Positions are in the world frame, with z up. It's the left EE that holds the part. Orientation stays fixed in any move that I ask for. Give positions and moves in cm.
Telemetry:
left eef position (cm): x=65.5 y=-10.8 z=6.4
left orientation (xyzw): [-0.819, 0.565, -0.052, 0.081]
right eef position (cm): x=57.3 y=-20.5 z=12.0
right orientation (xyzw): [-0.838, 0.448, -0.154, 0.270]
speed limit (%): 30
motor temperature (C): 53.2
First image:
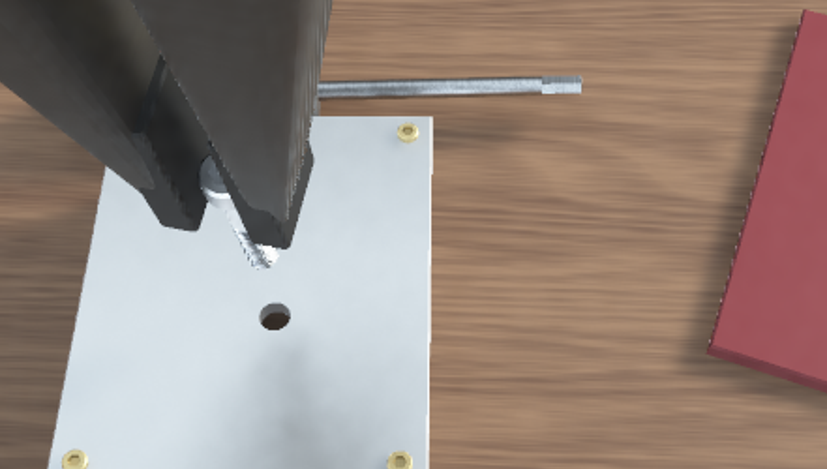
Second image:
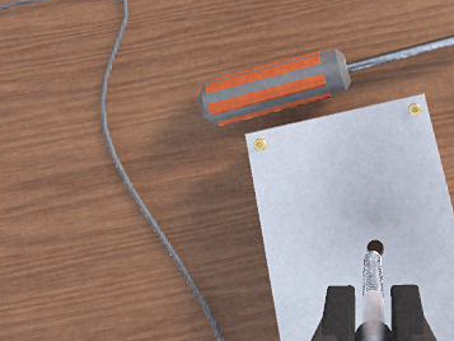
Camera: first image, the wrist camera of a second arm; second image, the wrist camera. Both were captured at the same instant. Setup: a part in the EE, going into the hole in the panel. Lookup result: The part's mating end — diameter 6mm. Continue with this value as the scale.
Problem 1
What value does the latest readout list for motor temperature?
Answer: 53.2 C
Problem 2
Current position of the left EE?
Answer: x=65.5 y=-10.8 z=6.4
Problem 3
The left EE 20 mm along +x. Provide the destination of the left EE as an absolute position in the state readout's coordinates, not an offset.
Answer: x=67.5 y=-10.8 z=6.4
